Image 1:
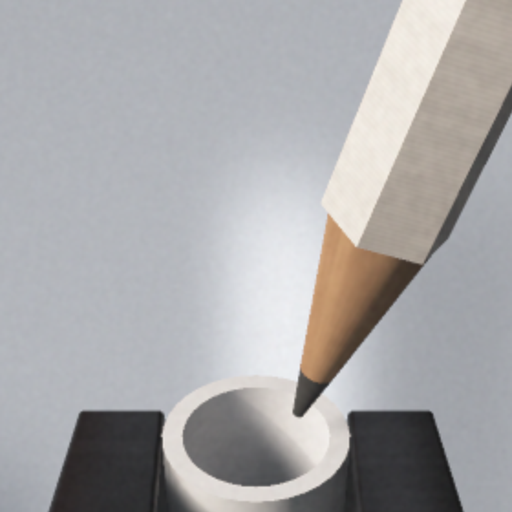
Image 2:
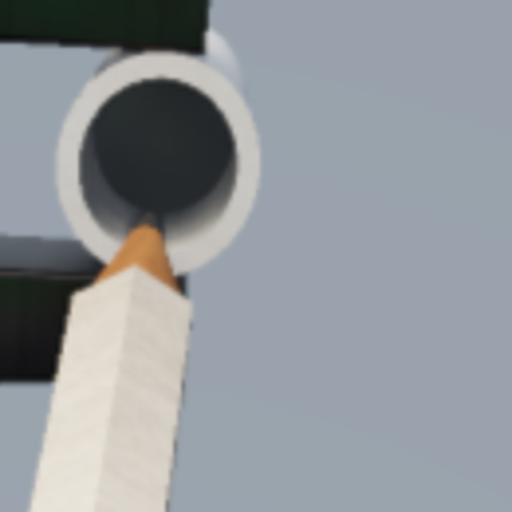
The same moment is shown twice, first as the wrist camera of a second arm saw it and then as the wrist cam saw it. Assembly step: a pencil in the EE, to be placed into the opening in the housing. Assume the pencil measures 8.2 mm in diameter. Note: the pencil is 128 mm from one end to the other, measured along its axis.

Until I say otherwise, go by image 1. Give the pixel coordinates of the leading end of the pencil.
[298, 413]
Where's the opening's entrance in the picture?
[255, 435]
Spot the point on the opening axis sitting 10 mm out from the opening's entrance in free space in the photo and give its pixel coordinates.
[255, 320]
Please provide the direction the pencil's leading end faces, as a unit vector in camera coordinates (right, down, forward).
[-0.29, 0.67, 0.69]
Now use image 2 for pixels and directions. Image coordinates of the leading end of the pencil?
[149, 219]
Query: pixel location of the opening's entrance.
[157, 167]
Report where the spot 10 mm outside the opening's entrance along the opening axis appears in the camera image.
[155, 181]
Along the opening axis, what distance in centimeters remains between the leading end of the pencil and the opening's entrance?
0.22 cm
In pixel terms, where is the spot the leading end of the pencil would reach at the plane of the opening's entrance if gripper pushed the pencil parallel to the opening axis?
[150, 215]
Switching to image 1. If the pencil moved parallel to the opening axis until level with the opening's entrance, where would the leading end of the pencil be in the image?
[297, 437]
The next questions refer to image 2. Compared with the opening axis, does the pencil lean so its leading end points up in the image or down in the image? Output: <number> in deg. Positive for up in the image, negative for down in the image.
17.0
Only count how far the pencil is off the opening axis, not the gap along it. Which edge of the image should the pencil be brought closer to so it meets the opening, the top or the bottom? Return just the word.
top
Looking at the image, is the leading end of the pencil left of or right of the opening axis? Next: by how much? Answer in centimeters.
0.04 cm left
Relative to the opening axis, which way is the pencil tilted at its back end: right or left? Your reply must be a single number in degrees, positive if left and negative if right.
2.4
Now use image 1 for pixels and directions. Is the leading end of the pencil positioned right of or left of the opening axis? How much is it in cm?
0.29 cm right
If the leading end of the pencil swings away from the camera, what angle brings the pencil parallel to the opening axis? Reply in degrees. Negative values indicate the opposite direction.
-1.2
